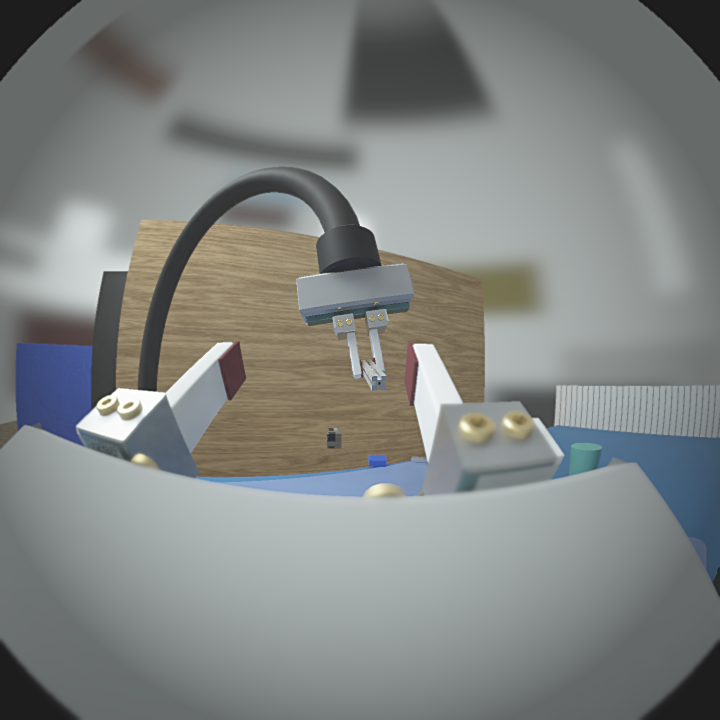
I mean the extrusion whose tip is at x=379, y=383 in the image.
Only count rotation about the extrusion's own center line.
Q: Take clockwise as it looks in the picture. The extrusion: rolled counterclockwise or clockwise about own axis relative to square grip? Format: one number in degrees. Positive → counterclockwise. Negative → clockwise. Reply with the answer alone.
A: -7.9
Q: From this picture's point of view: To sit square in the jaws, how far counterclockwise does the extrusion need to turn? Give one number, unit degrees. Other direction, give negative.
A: +7.9
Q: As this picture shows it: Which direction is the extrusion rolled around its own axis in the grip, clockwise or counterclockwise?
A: clockwise
